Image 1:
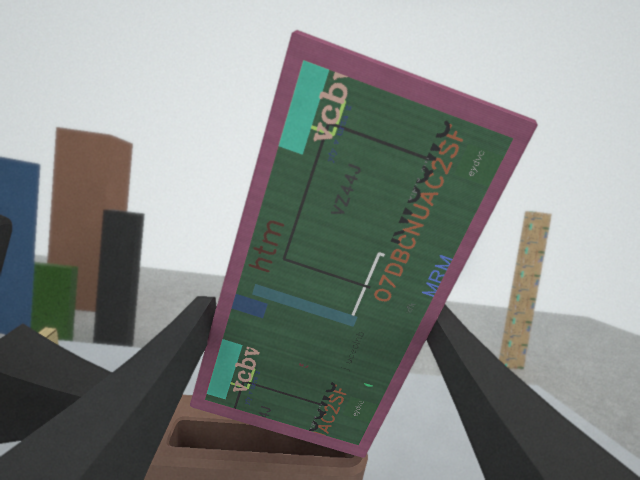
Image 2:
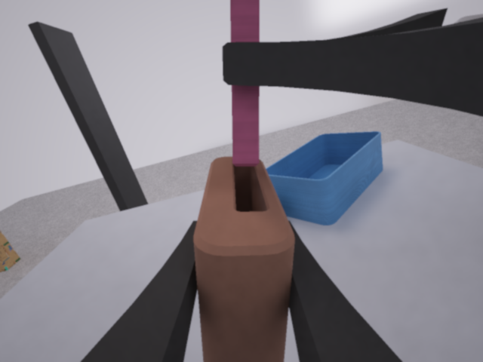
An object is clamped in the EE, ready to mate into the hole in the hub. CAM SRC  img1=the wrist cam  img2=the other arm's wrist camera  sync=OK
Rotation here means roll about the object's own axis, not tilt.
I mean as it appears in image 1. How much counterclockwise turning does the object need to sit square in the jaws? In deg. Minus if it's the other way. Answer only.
+2
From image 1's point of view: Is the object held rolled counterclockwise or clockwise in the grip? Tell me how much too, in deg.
Clockwise, 2 degrees
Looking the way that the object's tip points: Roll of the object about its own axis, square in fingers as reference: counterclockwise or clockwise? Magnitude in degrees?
Clockwise, 2 degrees
